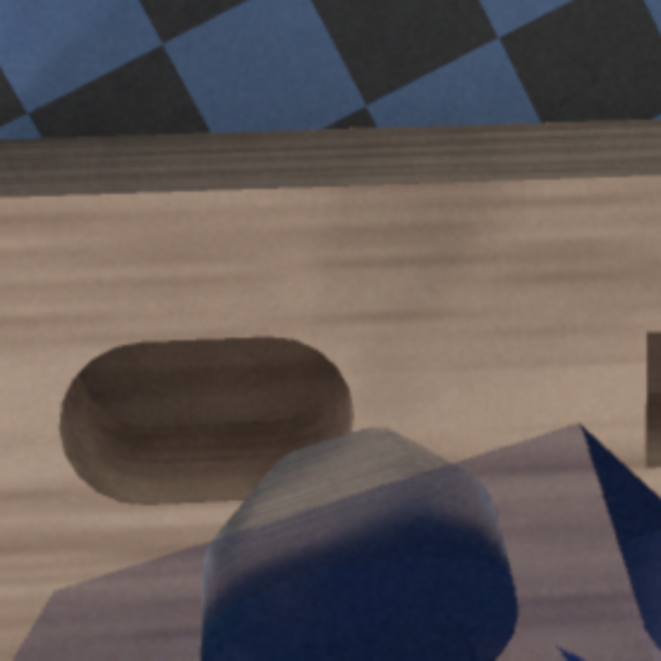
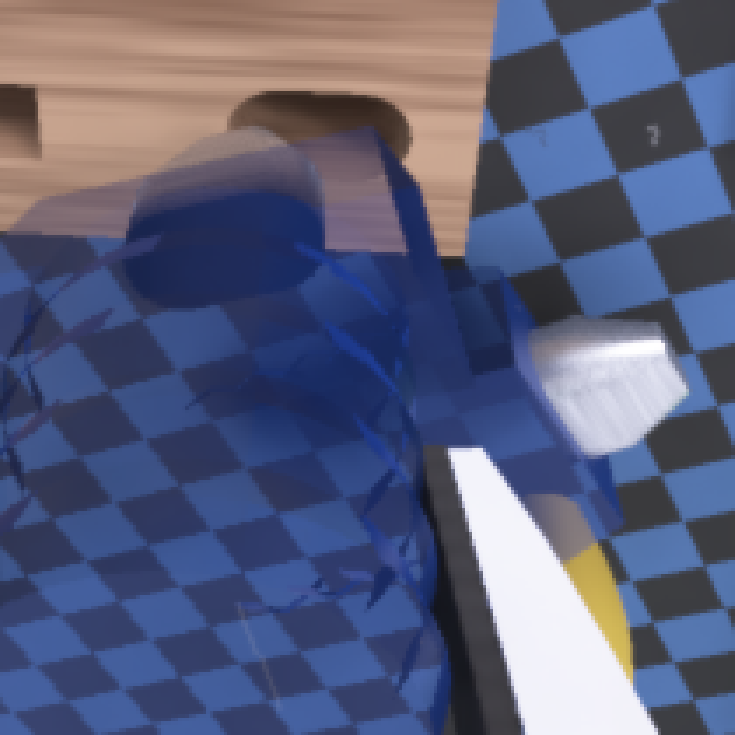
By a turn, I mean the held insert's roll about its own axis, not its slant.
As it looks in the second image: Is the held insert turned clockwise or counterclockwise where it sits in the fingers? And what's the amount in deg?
17° counterclockwise

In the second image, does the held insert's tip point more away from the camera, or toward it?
away

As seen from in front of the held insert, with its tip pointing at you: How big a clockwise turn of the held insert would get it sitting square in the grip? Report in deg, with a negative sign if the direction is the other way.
-17
